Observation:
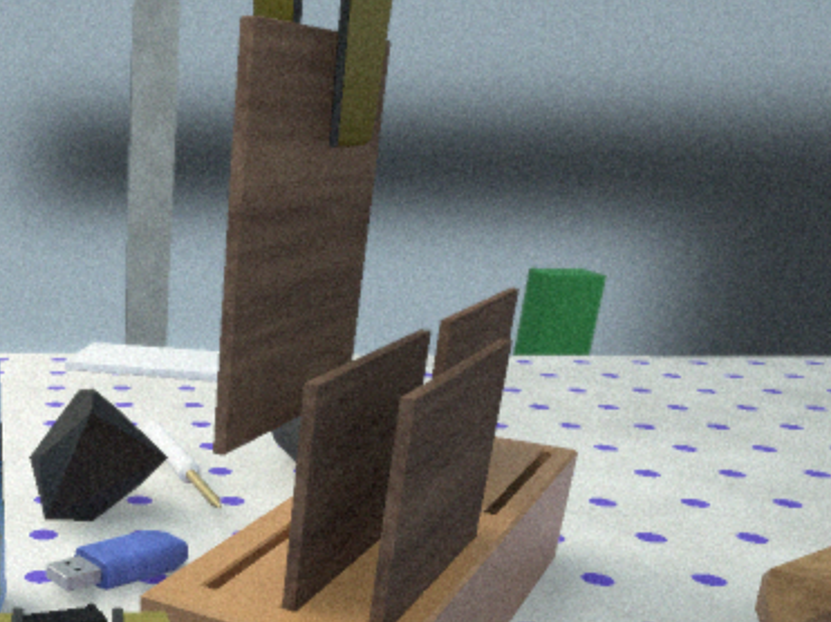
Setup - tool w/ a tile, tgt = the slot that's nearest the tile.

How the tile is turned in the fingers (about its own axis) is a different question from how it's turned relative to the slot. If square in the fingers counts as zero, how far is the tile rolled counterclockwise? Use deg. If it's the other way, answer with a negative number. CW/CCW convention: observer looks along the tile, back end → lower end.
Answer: -23.9
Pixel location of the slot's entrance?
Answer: (276, 539)
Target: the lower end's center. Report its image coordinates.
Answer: (288, 419)
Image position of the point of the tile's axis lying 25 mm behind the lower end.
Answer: (298, 304)
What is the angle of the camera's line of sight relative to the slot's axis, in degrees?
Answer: 68.2
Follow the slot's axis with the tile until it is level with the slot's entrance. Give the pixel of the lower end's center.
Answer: (276, 539)
